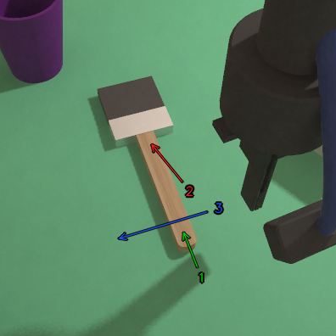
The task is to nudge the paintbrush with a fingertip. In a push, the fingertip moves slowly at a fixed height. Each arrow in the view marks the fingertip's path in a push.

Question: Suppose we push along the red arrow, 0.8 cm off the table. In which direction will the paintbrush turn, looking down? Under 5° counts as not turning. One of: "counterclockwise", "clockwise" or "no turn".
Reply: clockwise
